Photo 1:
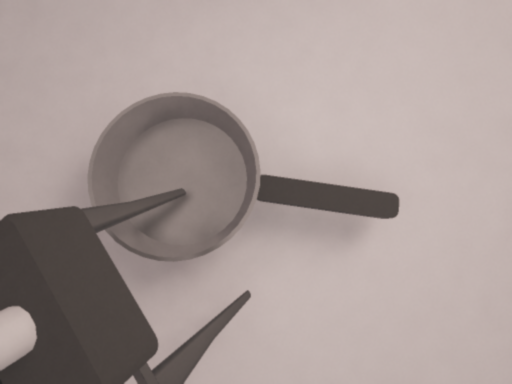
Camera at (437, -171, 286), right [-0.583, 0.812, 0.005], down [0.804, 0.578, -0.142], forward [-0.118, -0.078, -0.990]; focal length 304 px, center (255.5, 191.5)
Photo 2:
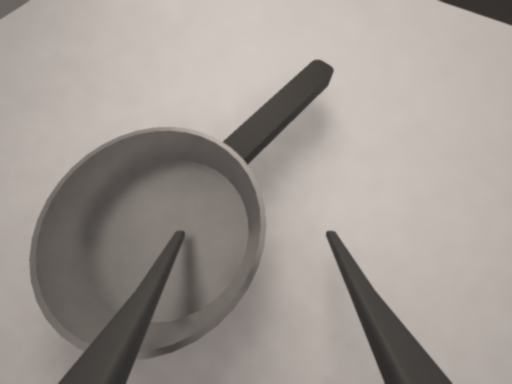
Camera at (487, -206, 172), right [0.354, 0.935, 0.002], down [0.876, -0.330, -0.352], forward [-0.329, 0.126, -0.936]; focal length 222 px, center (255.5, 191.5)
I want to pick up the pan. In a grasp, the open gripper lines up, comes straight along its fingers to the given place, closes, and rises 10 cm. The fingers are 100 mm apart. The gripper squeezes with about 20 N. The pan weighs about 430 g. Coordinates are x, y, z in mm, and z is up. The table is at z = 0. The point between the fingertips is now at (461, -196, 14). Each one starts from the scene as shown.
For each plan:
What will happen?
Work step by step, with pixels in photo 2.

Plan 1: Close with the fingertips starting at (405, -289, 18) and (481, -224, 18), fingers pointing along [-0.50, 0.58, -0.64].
Open fingertips: (107, 205) and (226, 276)
Their height above the table: 18 mm
Way in: a finger hits the pan at (211, 321).
Answer: A finger hits the pan on the way in.

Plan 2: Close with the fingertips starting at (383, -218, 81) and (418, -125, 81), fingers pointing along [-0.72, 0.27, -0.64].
Open fingertips: (163, 86) and (352, 87)
Their height above the table: 81 mm
Way in: clear.
Between the pads: nothing. They close 60 mm to the side of it.
Answer: The fingers miss it, and close on air.
